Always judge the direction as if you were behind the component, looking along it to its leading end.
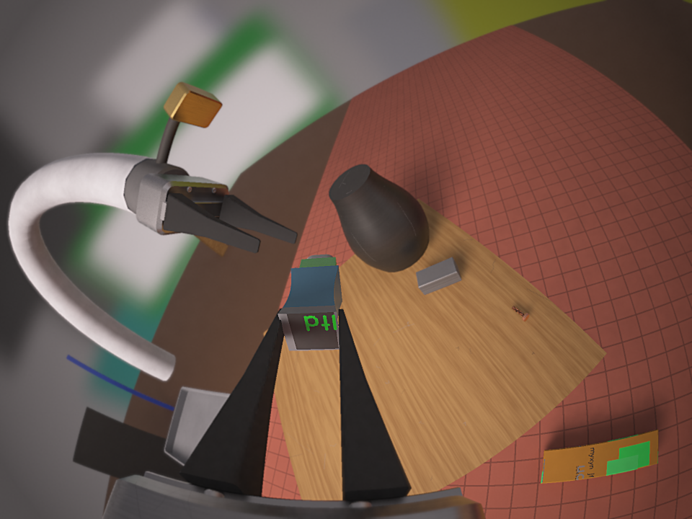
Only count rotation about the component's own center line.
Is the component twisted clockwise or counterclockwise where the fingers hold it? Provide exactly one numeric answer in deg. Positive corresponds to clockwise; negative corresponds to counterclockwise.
-5
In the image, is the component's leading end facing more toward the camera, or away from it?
away
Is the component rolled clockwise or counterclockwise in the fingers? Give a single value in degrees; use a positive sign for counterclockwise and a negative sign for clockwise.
+5
